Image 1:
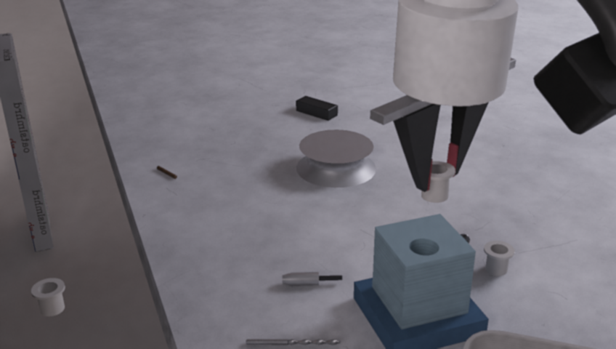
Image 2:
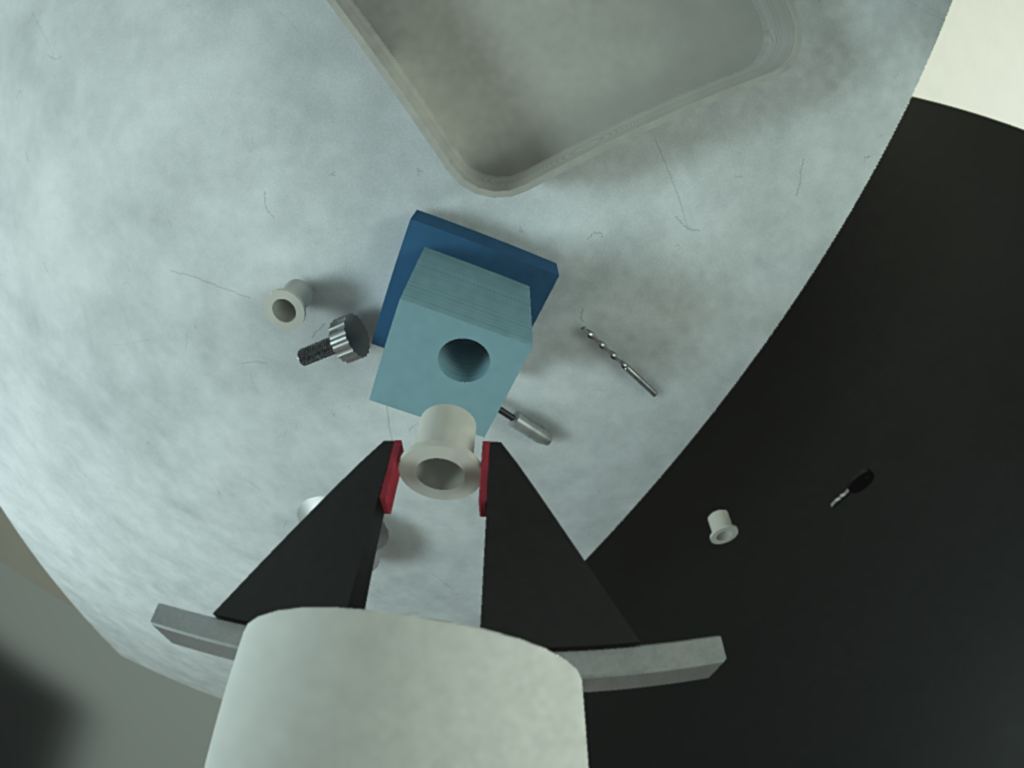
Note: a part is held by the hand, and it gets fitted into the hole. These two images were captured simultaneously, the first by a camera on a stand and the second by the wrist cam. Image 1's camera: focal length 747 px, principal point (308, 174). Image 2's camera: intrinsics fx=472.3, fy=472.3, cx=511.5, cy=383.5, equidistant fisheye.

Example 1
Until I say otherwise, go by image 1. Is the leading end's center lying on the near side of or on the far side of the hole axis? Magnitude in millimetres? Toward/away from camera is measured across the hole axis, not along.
2 mm to the near side

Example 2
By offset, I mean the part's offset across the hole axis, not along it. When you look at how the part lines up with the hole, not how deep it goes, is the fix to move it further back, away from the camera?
Yes

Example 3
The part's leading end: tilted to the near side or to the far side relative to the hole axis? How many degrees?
2 degrees to the near side

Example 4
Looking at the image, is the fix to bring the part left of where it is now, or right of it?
The fix is to bring it left.

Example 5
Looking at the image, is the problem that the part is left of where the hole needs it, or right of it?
It's right of it.
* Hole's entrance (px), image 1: (424, 246)
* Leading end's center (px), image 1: (434, 196)
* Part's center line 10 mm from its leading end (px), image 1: (435, 182)
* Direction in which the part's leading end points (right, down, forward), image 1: [0.03, 0.89, 0.45]
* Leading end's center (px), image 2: (448, 425)
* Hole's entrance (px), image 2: (463, 360)
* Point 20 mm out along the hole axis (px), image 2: (458, 394)
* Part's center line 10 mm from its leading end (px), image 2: (444, 449)
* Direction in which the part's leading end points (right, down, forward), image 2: [0.02, -0.63, 0.77]
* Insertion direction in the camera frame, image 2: [0.01, -0.60, 0.80]
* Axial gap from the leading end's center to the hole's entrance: 40 mm
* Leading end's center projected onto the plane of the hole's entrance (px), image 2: (460, 351)
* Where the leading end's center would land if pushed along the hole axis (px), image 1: (430, 249)
